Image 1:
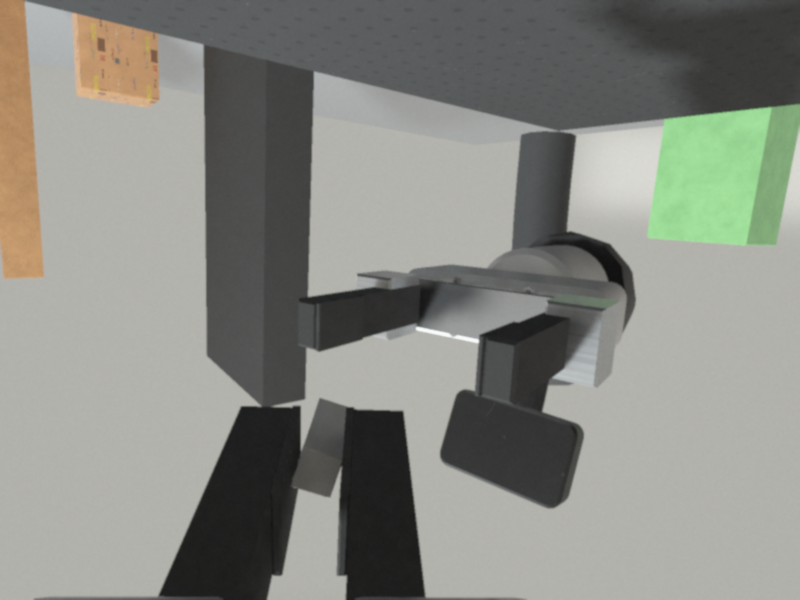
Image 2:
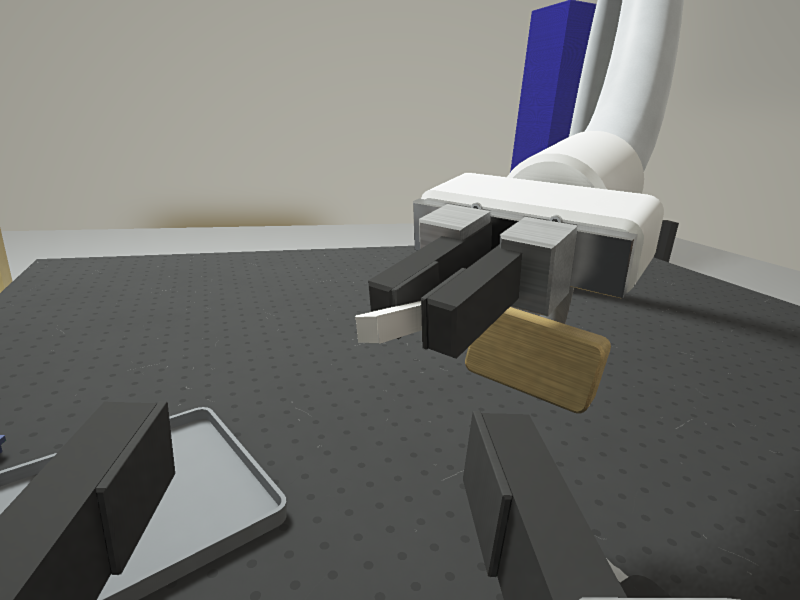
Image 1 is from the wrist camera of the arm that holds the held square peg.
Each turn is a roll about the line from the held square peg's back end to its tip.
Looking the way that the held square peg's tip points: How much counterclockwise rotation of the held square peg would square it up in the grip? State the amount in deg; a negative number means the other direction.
16
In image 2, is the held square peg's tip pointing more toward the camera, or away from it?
toward
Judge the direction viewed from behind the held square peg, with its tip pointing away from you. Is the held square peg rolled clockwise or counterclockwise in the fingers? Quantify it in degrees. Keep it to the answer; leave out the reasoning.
clockwise, 16°
